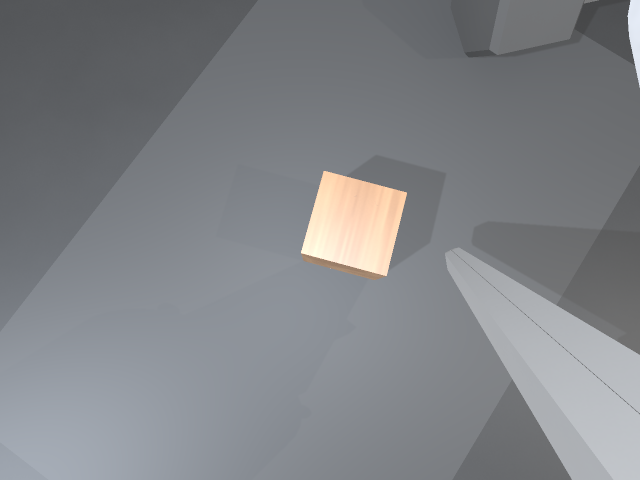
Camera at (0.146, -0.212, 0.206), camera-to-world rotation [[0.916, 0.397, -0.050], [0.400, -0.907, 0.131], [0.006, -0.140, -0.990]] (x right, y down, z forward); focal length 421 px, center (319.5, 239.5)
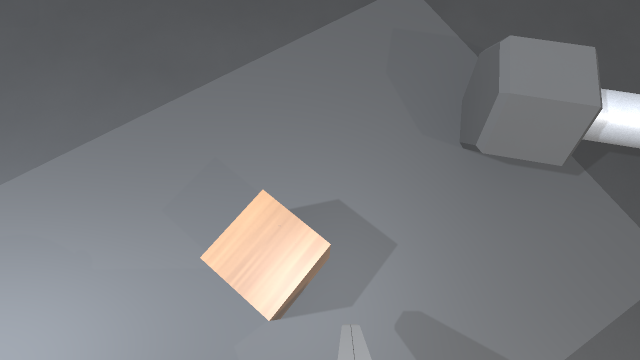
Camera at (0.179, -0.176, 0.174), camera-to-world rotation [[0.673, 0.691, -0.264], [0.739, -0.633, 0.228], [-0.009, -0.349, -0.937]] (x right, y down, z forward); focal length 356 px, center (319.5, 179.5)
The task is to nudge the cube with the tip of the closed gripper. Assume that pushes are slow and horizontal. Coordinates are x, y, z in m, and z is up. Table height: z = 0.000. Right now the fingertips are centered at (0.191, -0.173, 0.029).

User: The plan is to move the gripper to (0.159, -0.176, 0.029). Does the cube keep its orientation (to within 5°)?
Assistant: Yes.
